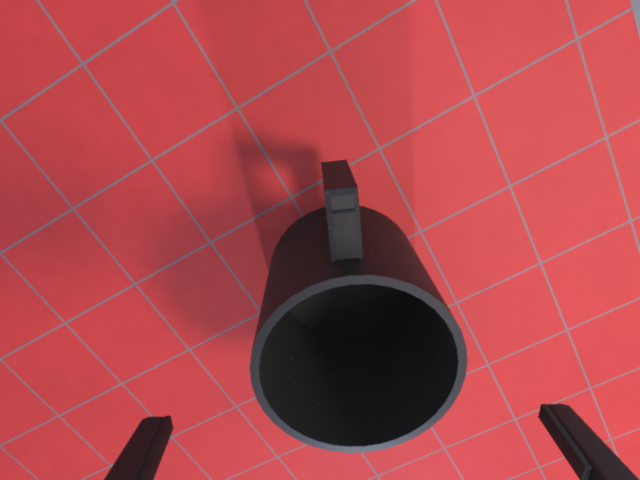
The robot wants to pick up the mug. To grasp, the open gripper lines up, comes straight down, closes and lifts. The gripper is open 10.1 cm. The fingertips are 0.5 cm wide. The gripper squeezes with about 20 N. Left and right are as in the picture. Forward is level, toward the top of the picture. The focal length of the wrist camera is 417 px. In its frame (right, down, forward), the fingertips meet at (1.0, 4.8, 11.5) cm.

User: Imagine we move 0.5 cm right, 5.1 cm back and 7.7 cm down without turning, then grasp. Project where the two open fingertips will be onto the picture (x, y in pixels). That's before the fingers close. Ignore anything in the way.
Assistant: (245, 380) and (450, 374)

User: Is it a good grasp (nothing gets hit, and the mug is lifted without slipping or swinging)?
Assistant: No.
